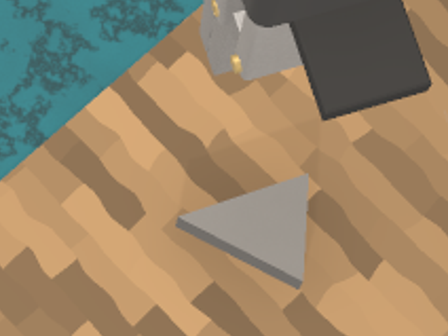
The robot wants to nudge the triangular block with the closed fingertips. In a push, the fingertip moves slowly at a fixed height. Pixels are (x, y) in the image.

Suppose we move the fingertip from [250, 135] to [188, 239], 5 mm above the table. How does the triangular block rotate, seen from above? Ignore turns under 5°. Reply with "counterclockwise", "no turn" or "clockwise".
counterclockwise
